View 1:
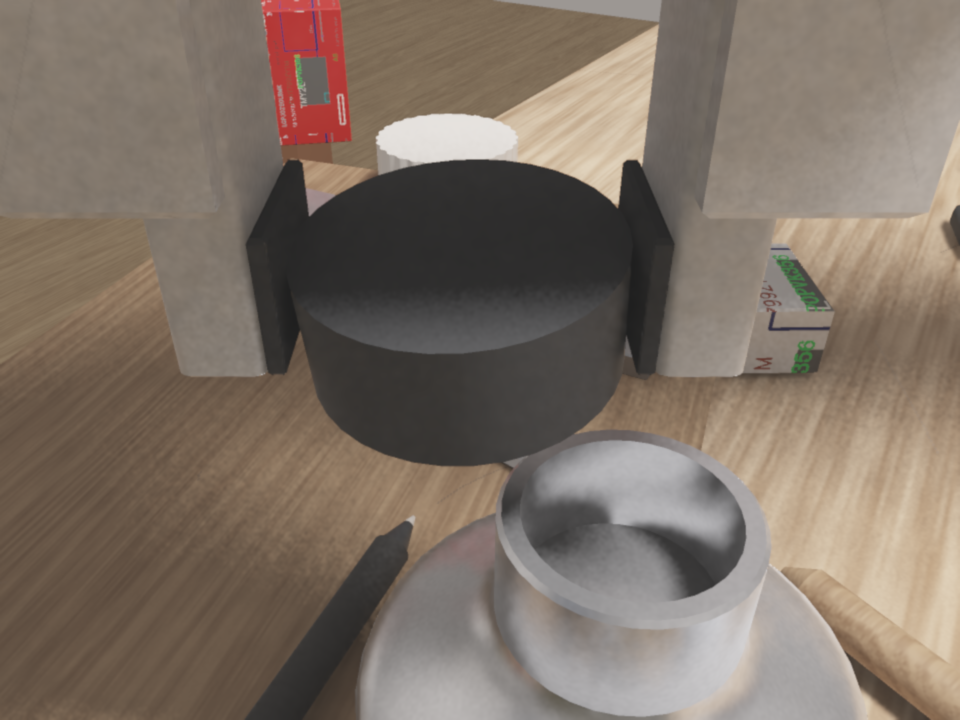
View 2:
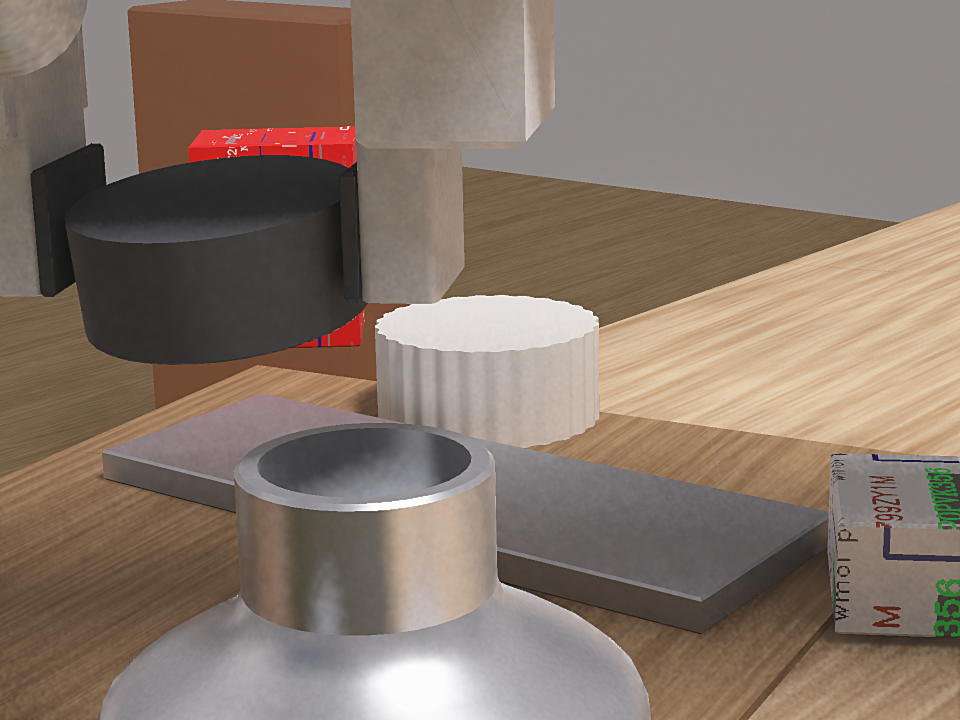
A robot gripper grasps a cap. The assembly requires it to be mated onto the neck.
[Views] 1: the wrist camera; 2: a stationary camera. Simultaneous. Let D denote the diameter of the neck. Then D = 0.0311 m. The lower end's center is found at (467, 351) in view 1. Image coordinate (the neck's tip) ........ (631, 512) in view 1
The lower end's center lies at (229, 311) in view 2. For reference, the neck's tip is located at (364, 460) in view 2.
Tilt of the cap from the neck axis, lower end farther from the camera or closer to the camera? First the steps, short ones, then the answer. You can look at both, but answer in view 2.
Lower end at (229, 311)
10 mm back along its center line: (217, 234)
If it were straight, that would be at (224, 232)
The difference has a component of 1.5 px closer to the camera
At about 1.7 px/mm, that's 1.5 / 1.7 = 0.9 mm
Its top leans asin(0.9 / 10) = 5° that way, so its lower end points farther from the camera
=> Farther

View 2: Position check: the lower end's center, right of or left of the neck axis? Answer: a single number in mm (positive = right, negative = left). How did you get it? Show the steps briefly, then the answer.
Lower end at (229, 311), neck at (364, 460)
Gap along the axis ≈ 15.4 mm
Pushed straight on, it lands at (236, 430)
Its miss has a component of 126.3 px left
Scale that way ≈ 8.21 px/mm
Offset = 126.3 / 8.21 = 15.4 mm
=> -15.4

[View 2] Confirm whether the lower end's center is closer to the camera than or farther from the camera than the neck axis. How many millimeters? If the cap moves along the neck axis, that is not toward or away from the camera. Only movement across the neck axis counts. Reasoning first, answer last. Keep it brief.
View 2: lower end at (229, 311), neck at (364, 460)
View 1: lower end at (467, 351), neck at (631, 512)
Let g be the gap along the axis, d the offset away from view 2's camera, and s the offset to the right in view 2
s ≈ -15.4 mm
In view 2 it looks 19.1 mm out along the axis: 0.95 g + 0.32 d + 0.01 s = 19.1
In view 1 it looks -20.7 mm across the axis (right is positive): -0.5 d + 0.87 s = -20.7
Solving: g = 15.3 mm, d = 14.6 mm
=> Farther, 14.6 mm

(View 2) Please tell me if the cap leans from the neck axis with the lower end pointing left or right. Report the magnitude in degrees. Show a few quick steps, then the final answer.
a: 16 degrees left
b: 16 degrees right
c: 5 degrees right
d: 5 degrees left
Lower end at (229, 311)
10 mm back along its center line: (217, 234)
If it were straight, that would be at (224, 232)
The difference has a component of 7.1 px left
At about 8.28 px/mm, that's 7.1 / 8.28 = 0.9 mm
Its top leans asin(0.9 / 10) = 5° that way, so its lower end points right
=> c
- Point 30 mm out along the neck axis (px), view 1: (665, 284)
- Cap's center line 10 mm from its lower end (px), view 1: (461, 280)
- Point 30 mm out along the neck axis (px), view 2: (354, 213)
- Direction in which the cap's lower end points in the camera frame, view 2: [0.10, 0.93, 0.36]
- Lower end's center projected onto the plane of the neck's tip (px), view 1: (468, 454)
